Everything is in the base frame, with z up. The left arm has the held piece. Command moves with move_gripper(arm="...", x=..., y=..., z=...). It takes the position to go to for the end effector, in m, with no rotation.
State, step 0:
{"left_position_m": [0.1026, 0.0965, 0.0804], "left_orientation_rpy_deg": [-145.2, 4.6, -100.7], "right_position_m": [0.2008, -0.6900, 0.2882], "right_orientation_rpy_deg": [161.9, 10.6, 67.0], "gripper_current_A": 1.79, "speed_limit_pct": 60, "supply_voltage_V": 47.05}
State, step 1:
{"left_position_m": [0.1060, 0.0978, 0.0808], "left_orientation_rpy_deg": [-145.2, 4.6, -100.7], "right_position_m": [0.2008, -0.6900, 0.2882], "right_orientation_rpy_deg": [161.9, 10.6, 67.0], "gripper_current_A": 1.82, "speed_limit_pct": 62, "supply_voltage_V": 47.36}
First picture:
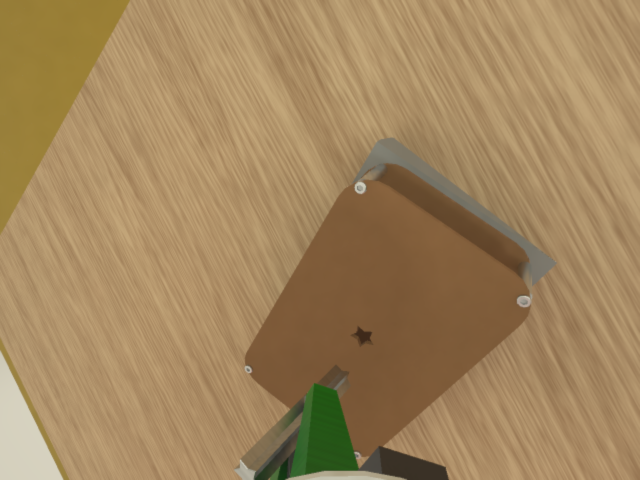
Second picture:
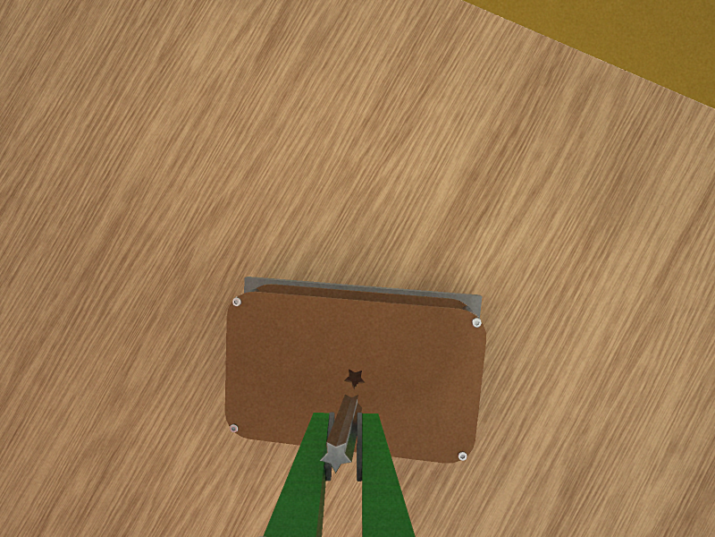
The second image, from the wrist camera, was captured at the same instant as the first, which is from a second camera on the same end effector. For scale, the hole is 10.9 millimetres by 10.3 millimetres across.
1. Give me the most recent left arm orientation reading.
[-145.2, 4.6, -100.7]
